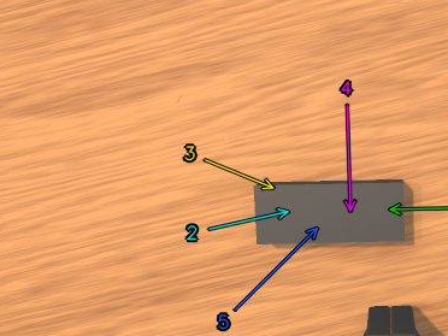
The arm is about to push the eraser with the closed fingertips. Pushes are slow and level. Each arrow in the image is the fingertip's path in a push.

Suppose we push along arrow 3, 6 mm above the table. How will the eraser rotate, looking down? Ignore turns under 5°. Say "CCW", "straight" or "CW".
straight
